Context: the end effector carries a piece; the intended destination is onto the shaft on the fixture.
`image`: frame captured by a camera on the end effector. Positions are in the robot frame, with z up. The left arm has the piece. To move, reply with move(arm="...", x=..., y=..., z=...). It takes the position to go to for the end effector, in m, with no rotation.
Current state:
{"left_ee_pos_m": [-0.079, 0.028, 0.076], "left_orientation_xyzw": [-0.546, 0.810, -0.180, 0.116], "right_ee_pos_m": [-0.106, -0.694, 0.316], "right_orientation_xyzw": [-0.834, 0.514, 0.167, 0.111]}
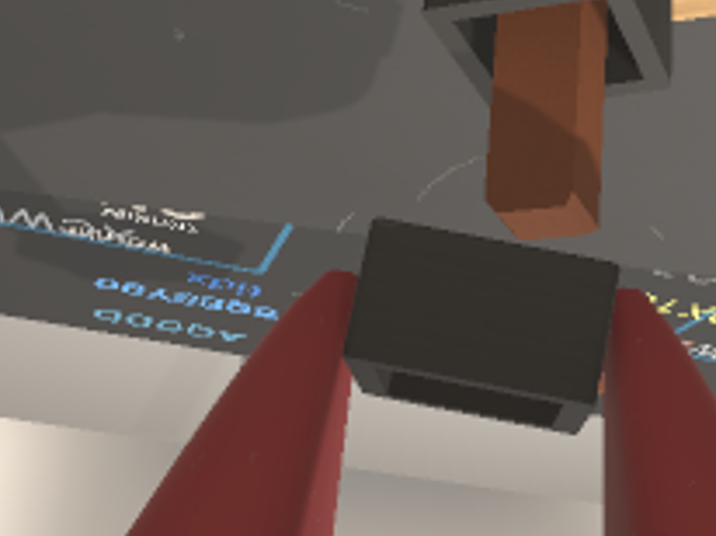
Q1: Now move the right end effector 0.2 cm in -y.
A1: move(arm="right", x=-0.106, y=-0.696, z=0.316)
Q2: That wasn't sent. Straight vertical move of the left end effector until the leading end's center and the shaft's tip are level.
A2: move(arm="left", x=-0.079, y=0.028, z=0.065)
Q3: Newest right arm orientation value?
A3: [-0.834, 0.514, 0.167, 0.111]
